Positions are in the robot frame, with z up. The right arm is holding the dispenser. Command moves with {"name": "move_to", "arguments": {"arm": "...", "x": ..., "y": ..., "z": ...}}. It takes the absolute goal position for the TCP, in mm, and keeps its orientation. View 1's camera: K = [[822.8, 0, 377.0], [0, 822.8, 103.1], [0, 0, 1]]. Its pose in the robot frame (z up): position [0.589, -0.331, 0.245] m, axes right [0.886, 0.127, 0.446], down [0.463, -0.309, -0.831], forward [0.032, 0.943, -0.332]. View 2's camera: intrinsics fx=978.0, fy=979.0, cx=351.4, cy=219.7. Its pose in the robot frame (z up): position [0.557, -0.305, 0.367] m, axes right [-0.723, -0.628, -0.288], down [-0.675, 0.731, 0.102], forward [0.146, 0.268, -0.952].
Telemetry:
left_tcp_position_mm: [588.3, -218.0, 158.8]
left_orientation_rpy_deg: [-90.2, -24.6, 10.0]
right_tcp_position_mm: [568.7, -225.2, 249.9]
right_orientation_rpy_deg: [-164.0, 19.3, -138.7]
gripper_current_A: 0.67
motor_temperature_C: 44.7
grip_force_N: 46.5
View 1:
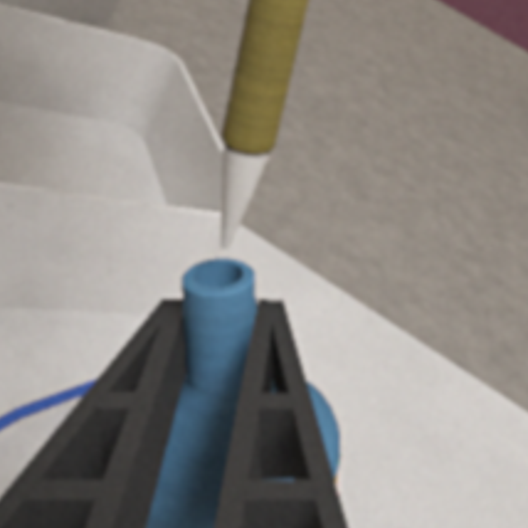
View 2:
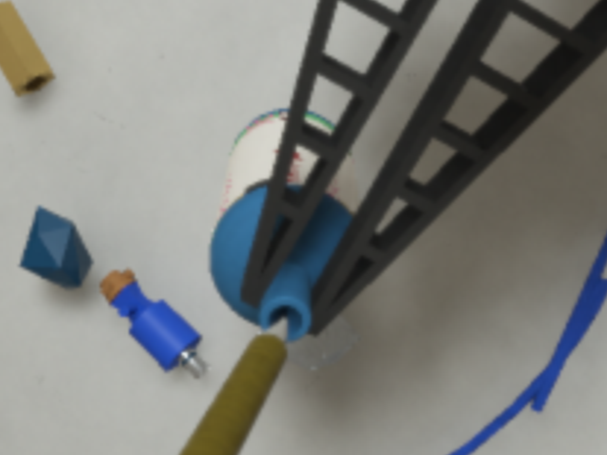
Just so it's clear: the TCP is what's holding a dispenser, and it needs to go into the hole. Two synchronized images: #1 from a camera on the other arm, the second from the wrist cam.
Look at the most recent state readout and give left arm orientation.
[-90.2, -24.6, 10.0]
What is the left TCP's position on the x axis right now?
588.3 mm
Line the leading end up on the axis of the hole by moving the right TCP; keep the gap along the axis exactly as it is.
{"name": "move_to", "arguments": {"arm": "right", "x": 567.0, "y": -222.8, "z": 249.1}}
